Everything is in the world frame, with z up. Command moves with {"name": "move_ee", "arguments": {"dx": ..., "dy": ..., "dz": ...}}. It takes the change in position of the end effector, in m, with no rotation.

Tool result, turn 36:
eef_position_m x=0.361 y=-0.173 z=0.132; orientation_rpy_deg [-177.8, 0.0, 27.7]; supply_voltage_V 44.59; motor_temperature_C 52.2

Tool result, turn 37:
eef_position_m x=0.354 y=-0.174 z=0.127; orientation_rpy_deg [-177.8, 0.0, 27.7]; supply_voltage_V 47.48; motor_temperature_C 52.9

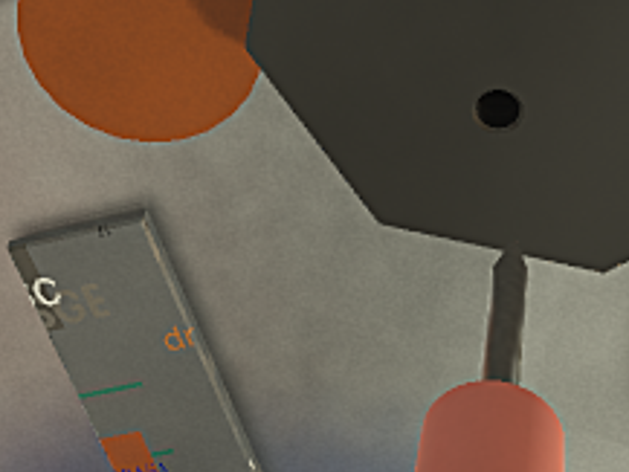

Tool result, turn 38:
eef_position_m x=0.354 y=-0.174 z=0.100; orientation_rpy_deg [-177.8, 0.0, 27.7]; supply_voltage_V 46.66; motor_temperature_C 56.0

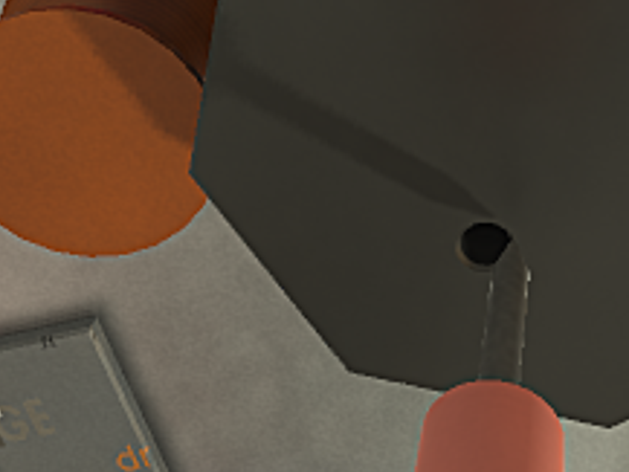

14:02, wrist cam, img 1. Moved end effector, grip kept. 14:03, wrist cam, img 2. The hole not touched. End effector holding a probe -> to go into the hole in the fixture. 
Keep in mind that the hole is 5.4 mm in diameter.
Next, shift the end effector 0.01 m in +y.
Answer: {"name": "move_ee", "arguments": {"dx": 0.000, "dy": 0.010, "dz": 0.000}}
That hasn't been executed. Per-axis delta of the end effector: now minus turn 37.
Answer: x=0.000 y=0.000 z=-0.027
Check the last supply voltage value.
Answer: 46.66 V
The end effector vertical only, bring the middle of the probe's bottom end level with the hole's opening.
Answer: {"name": "move_ee", "arguments": {"dx": 0.000, "dy": 0.000, "dz": -0.002}}
